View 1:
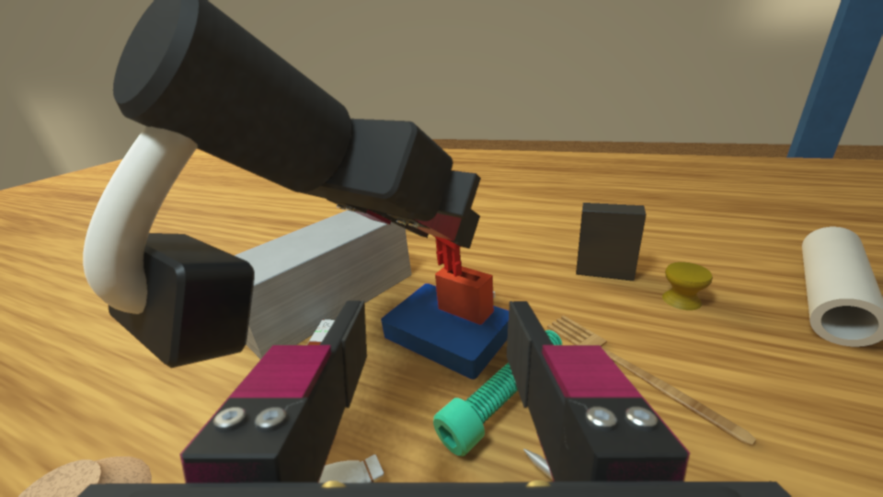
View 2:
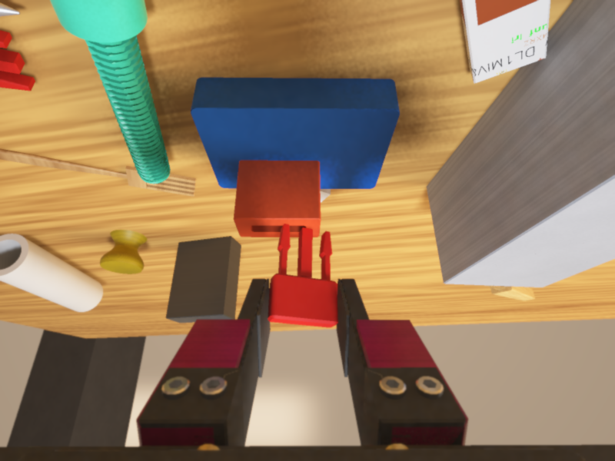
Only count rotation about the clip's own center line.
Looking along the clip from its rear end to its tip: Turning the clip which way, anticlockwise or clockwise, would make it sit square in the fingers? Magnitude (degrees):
anticlockwise, 18°

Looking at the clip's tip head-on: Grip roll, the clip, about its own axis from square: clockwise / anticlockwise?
anticlockwise

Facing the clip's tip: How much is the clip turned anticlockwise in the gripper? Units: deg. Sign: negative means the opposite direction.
+18
